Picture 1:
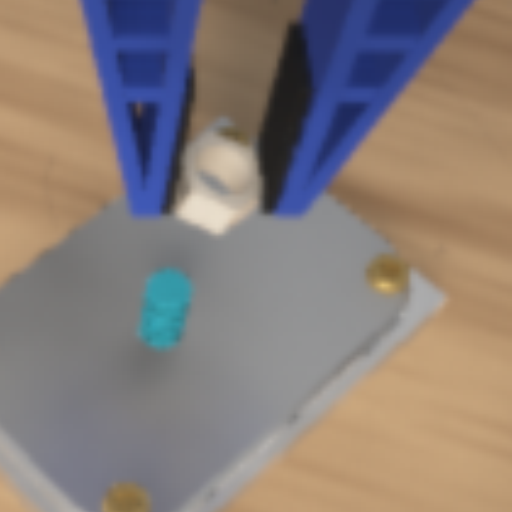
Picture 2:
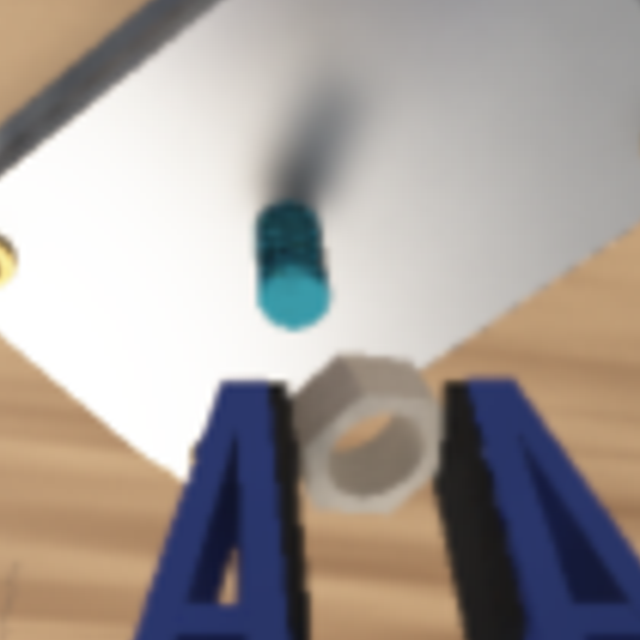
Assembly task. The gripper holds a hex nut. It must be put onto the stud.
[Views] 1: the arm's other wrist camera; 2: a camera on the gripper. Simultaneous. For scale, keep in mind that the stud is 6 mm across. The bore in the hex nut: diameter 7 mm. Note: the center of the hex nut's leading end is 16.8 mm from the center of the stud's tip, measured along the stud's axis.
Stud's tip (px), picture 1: (169, 287)
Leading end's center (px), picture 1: (205, 195)
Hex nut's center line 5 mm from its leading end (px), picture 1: (223, 171)
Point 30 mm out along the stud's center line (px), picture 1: (198, 143)
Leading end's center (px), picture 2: (349, 410)
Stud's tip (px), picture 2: (294, 303)
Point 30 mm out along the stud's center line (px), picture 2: (323, 573)
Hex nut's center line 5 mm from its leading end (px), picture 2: (376, 455)
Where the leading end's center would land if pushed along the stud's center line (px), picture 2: (329, 276)
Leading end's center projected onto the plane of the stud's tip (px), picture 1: (188, 270)

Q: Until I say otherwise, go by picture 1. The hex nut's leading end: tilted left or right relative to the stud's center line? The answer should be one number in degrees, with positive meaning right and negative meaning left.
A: -15

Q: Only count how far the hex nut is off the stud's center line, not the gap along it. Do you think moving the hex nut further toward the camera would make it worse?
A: No
